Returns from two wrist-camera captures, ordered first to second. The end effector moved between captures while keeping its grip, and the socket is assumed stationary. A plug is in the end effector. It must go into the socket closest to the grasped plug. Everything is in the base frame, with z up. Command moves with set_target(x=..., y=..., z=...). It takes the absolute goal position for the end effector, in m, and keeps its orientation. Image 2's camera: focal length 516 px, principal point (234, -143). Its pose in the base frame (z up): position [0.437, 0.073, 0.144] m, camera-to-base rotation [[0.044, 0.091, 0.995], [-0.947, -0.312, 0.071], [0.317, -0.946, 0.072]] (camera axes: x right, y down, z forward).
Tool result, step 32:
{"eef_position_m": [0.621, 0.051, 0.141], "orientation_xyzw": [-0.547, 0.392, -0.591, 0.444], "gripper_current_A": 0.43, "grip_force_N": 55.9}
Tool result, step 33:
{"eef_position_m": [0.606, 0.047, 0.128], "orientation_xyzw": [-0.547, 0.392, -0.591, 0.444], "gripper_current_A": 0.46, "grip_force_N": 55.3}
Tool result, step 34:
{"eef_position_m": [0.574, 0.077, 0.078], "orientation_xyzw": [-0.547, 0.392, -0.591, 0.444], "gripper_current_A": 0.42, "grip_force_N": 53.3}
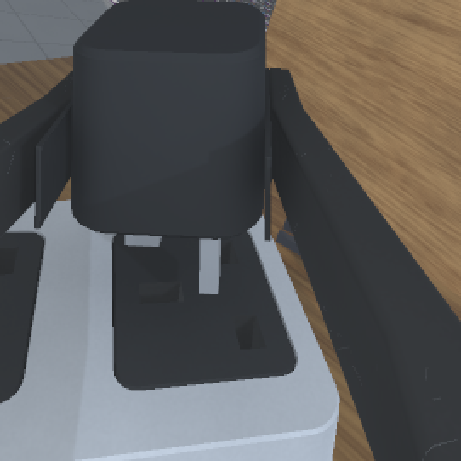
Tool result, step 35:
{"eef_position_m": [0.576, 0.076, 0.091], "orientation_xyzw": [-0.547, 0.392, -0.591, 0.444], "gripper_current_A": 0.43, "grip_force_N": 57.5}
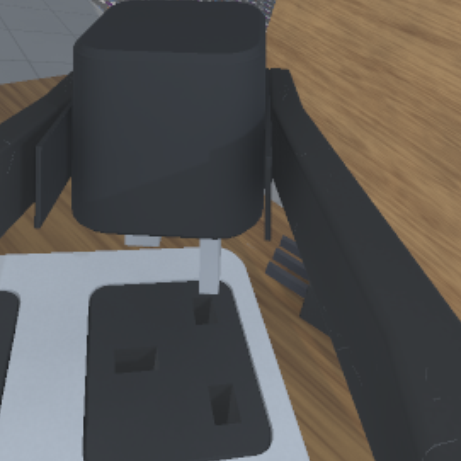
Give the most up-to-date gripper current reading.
0.43 A
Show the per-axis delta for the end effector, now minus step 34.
[0.002, -0.001, 0.013]
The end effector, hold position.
set_target(x=0.576, y=0.076, z=0.091)
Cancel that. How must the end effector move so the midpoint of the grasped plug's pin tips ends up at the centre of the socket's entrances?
set_target(x=0.567, y=0.070, z=0.074)
